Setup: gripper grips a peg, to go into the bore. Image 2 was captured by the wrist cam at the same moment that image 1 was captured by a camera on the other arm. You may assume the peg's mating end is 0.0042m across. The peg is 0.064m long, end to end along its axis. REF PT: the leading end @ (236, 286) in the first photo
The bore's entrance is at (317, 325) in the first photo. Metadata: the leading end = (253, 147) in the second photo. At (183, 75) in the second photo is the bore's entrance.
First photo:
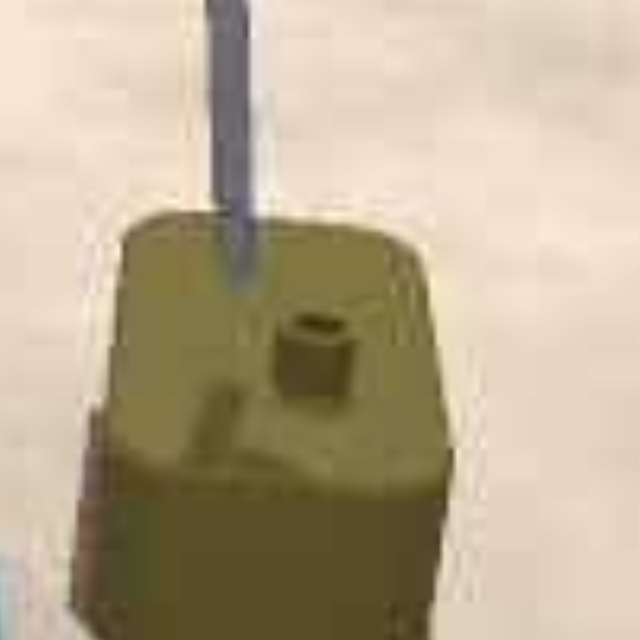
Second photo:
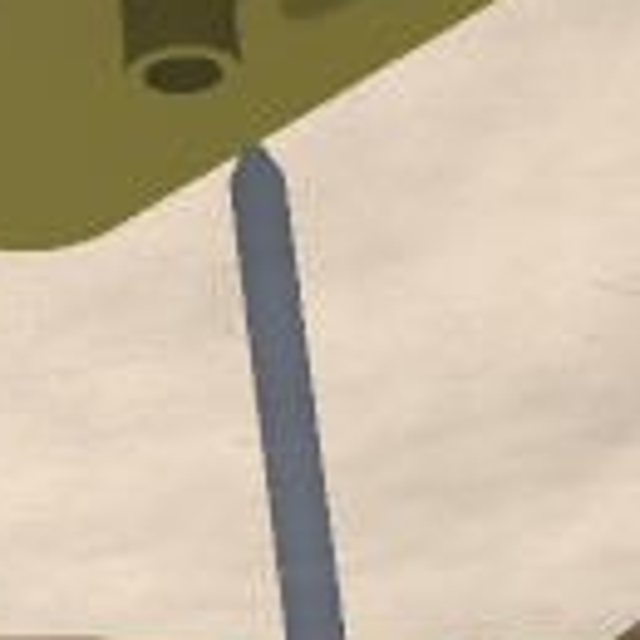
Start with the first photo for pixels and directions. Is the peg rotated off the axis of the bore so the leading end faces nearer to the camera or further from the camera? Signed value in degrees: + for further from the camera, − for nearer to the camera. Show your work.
If it were straight, the peg would be seen about 66° from end-on
It's seen about 71° from end-on
Its back end leans 71 - 66 = 5° further from the camera, so its leading end points nearer to the camera
Final answer: -5
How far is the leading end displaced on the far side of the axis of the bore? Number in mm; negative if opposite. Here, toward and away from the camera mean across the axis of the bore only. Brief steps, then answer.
The first photo: leading end at (236, 286), bore at (317, 325)
The second photo: leading end at (253, 147), bore at (183, 75)
Let g be the gap along the axis, d the offset away from the first photo's camera, and s the offset to the right in the first photo
s ≈ -8.7 mm
In the first photo it looks 2.9 mm out along the axis: 0.91 g + 0.42 d + 0.01 s = 2.9
In the second photo it looks 4.7 mm across the axis (right is positive): -0.71 d - 0.71 s = 4.7
Solving: g = 2.3 mm, d = 2.1 mm
Final answer: 2.1
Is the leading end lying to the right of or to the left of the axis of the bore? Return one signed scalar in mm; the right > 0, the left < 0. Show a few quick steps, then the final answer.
Leading end at (236, 286), bore at (317, 325)
Gap along the axis ≈ 2.3 mm
Pushed straight in, it lands at (234, 306)
Its miss has a component of 85.4 px to the left
Scale that way ≈ 9.77 px/mm
Offset = 85.4 / 9.77 = 8.7 mm
Final answer: -8.7
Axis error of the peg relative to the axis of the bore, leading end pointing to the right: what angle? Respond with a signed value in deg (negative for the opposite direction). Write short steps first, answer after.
Leading end at (236, 286)
20 mm back along its center line: (230, 100)
If it were straight, that would be at (255, 106)
The difference has a component of 26.3 px to the left
At about 9.97 px/mm, that's 26.3 / 9.97 = 2.6 mm
Its back end leans asin(2.6 / 20) = 7° that way, so its leading end points to the right
Final answer: 7
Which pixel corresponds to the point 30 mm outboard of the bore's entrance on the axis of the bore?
(351, 51)
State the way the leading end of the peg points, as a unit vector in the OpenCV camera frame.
[0.07, 0.95, 0.29]
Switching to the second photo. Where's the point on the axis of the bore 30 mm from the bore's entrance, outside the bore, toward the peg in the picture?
(216, 471)
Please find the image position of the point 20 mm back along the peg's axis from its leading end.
(286, 410)
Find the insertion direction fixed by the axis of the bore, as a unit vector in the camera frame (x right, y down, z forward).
[-0.10, -0.91, 0.39]
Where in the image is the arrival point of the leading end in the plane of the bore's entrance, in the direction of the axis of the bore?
(250, 119)
